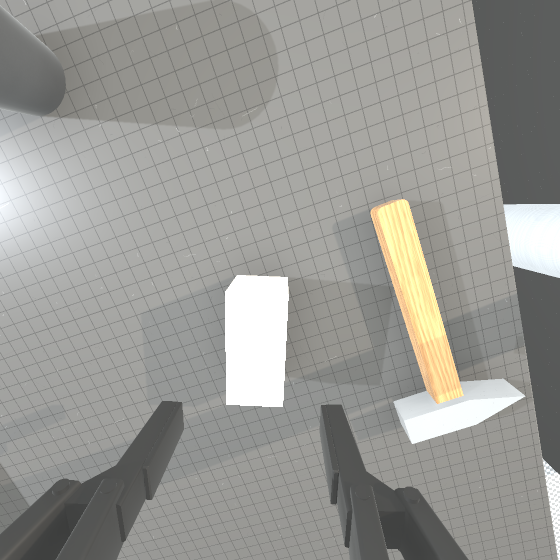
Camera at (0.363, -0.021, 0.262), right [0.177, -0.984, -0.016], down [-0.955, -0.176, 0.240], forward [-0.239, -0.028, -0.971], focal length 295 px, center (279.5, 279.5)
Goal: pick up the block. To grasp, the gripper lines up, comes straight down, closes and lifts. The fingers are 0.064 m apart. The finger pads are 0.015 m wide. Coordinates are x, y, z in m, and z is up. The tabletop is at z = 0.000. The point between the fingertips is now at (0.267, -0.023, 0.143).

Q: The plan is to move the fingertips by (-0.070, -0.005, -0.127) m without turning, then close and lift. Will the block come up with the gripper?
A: No.

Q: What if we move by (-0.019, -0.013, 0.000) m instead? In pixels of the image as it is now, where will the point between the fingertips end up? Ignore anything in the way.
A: (272, 454)

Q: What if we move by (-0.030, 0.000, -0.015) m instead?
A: (246, 444)

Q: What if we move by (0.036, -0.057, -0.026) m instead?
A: (372, 342)

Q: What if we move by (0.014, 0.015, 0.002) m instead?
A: (222, 386)
